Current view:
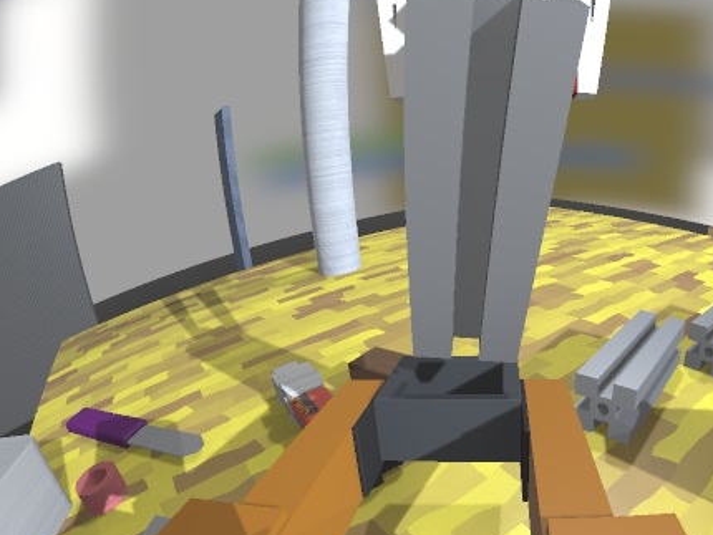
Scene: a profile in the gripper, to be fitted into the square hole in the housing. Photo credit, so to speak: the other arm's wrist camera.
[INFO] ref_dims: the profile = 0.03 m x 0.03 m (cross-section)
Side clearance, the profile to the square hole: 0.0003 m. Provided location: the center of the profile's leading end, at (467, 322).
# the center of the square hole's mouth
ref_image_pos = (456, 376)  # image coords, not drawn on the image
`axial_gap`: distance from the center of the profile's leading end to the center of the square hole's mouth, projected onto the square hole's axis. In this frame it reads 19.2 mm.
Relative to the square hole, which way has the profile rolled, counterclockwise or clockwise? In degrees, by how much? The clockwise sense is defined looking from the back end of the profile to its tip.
2.1 degrees counterclockwise
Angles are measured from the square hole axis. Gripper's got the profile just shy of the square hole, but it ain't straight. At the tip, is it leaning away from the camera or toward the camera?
Away
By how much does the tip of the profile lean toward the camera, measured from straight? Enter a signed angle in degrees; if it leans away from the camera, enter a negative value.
-33.1°
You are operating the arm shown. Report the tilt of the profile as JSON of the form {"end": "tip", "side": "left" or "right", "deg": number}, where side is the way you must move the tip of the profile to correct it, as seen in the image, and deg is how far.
{"end": "tip", "side": "right", "deg": 3.3}
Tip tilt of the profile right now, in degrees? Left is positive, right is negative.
+3.3°
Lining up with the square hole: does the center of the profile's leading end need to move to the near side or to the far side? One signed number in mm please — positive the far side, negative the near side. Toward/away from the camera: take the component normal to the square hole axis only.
+3.7
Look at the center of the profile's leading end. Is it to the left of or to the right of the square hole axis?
right
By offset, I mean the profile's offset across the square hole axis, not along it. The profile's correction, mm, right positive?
-4.0 mm
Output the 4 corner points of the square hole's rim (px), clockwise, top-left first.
(419, 362), (503, 361), (502, 394), (401, 394)
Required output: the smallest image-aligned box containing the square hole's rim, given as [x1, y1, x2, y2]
[401, 361, 503, 394]
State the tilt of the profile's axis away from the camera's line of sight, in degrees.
43.7
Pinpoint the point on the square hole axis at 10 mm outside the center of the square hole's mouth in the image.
(455, 347)
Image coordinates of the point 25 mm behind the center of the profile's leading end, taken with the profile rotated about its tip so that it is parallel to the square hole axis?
(466, 241)
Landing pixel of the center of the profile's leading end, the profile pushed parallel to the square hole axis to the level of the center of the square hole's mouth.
(469, 379)
